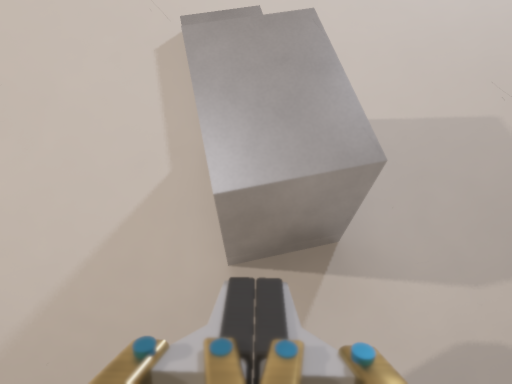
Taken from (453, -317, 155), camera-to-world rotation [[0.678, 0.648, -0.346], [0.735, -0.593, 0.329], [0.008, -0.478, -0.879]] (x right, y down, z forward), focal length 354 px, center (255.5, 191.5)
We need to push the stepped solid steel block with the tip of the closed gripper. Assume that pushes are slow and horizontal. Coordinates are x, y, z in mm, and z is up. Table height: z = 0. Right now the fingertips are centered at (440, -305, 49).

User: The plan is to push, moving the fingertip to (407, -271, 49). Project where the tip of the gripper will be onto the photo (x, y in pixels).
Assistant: (261, 173)

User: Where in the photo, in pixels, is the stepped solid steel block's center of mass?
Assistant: (260, 128)

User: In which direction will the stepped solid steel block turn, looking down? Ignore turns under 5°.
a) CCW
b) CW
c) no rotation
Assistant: c
